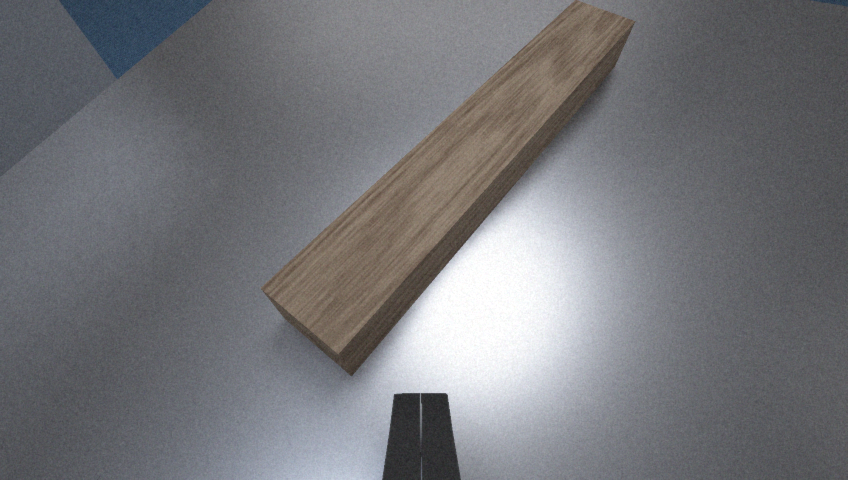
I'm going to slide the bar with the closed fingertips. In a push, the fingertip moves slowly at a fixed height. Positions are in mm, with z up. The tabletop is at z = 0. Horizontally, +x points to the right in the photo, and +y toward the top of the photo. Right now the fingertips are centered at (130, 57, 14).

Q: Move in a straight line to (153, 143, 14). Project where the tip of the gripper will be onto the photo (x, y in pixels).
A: (487, 143)

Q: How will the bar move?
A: It slides, and turns clockwise by about 10° (seen from above).

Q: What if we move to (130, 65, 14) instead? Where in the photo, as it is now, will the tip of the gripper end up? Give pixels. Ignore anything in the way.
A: (420, 369)

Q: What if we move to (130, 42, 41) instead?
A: (420, 470)

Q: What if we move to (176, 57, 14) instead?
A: (613, 404)

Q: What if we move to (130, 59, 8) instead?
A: (420, 400)
